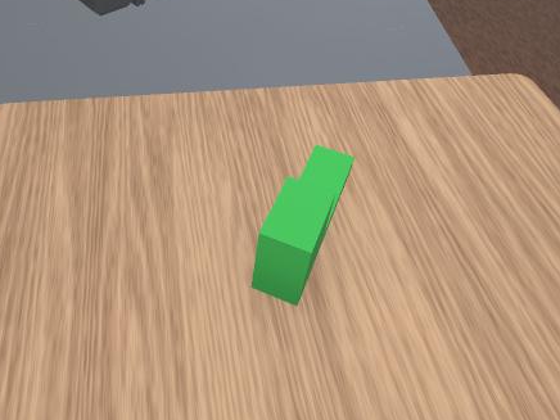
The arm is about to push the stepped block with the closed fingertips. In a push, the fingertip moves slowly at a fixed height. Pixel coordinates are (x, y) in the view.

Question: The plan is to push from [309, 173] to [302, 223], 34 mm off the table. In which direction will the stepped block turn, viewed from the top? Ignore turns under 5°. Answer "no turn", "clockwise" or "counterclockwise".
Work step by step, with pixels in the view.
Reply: In the view, it goes mostly down.
The center of mass is at [300, 225]. Projected to the push's height, it's at [304, 208].
The push's line passes through the center of mass.
Pushing down, through the center of mass, slides it with almost no turn.
Answer: no turn
